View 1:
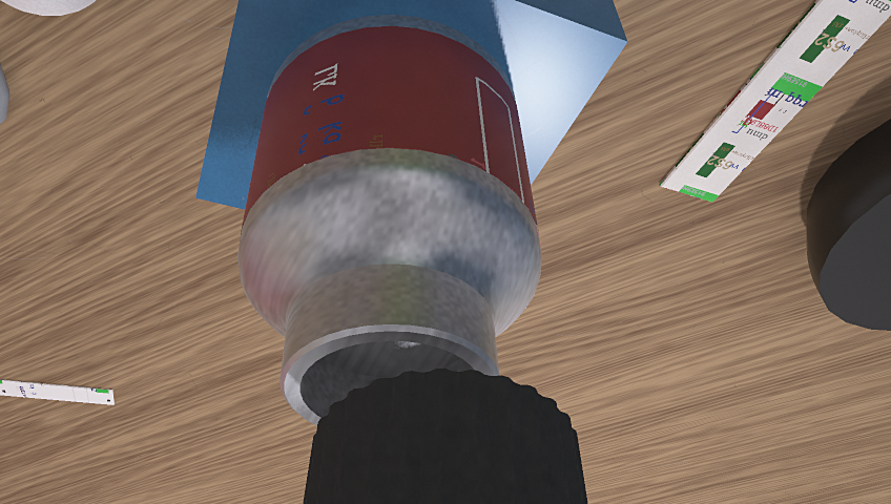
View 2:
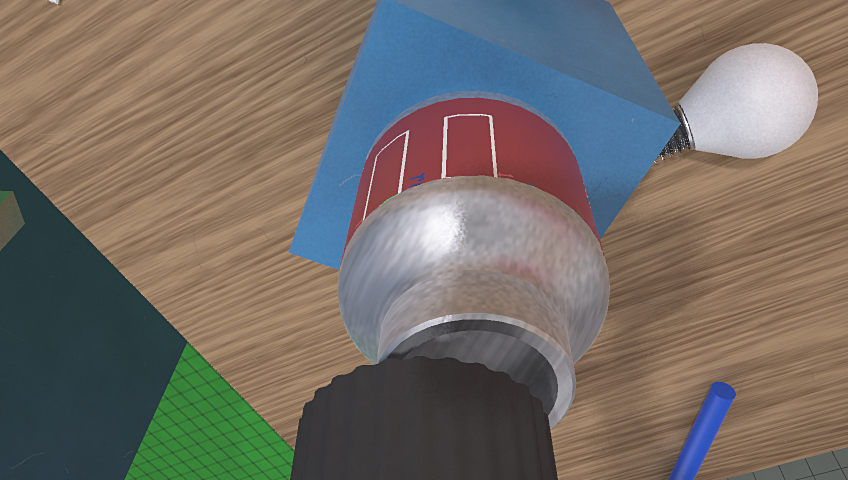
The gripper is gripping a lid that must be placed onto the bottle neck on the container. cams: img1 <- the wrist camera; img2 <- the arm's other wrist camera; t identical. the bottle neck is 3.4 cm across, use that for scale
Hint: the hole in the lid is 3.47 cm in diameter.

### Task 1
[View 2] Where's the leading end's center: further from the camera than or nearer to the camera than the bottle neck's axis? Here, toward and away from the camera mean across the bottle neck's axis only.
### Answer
nearer
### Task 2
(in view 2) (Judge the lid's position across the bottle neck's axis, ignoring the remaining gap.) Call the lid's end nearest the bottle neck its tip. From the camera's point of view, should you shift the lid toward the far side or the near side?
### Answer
The far side
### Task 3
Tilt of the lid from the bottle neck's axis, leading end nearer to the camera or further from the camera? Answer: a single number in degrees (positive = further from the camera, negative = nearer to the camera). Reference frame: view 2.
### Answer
-7
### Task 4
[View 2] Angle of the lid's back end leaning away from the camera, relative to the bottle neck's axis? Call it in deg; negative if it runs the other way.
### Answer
7
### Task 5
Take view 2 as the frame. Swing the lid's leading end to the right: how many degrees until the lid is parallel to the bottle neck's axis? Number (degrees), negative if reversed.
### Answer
2
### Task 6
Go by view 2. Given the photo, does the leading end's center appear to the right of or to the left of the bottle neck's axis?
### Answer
left
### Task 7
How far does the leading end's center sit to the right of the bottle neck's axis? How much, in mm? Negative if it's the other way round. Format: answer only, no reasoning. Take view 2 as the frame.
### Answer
-8.0
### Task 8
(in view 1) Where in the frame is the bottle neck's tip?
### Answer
(391, 391)
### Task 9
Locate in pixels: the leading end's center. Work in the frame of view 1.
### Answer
(445, 451)
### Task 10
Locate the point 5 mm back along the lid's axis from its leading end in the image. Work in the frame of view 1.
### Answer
(445, 482)
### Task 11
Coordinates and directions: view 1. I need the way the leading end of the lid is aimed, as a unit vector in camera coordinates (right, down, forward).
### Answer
[0.00, -0.67, 0.74]
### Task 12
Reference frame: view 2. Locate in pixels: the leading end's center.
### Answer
(424, 434)
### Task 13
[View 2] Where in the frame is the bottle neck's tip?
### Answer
(474, 392)
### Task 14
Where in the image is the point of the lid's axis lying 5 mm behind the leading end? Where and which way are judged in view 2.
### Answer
(424, 463)
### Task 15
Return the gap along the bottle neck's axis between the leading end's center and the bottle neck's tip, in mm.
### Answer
9.9
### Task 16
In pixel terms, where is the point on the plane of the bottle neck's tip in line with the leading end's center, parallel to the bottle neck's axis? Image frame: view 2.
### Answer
(426, 386)
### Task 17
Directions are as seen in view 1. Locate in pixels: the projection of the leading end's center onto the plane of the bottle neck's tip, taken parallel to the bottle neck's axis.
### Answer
(442, 392)
